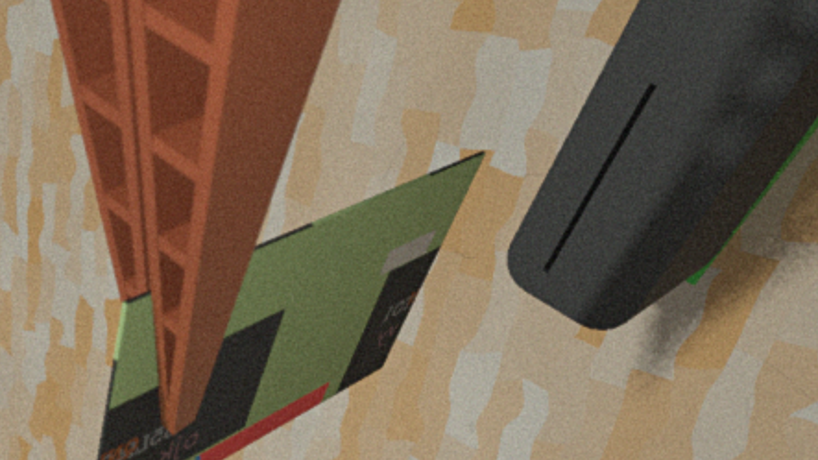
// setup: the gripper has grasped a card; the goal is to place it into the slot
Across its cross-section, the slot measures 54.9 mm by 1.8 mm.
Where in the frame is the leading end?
(427, 270)
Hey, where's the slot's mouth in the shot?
(594, 186)
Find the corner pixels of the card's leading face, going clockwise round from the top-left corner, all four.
(479, 157), (483, 159), (385, 363), (382, 360)
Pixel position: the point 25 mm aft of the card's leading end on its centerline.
(349, 310)
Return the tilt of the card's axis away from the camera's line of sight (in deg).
38.4
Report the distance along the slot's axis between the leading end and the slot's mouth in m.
0.088 m
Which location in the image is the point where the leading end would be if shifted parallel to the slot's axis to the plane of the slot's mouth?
(621, 171)
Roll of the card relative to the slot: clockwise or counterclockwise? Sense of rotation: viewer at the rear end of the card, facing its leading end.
Clockwise
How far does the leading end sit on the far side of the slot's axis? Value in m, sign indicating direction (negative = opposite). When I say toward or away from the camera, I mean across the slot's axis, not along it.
-0.007
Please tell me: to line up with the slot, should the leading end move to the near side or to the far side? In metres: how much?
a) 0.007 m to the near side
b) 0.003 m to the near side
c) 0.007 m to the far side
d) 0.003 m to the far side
c
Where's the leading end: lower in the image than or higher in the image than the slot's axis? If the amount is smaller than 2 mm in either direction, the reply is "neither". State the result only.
neither
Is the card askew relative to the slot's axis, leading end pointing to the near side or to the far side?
Near side
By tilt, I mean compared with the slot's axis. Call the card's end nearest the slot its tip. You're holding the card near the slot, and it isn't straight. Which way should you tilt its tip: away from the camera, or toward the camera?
away
